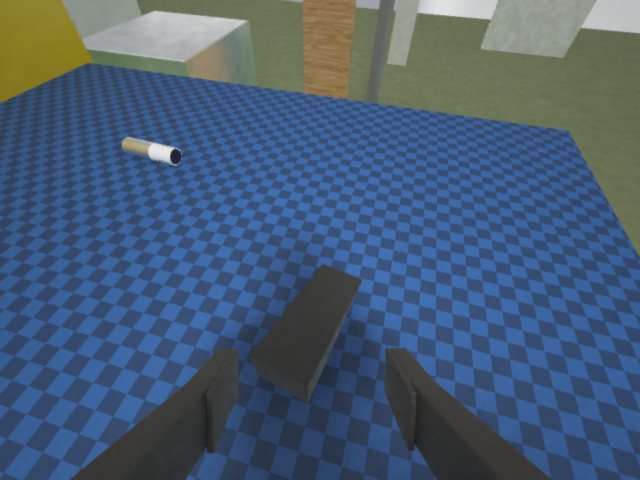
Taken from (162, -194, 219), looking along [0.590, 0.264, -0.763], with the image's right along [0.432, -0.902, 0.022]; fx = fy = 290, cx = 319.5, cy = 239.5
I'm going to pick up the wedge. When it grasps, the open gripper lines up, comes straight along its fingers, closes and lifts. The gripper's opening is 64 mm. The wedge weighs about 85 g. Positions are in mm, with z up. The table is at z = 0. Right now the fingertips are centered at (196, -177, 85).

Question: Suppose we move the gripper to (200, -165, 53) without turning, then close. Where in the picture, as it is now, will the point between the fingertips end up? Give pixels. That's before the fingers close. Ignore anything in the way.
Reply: (296, 371)

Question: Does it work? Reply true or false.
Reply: false

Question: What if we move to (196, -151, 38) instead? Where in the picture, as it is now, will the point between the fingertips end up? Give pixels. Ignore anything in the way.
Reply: (272, 374)

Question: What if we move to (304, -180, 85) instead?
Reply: (390, 216)
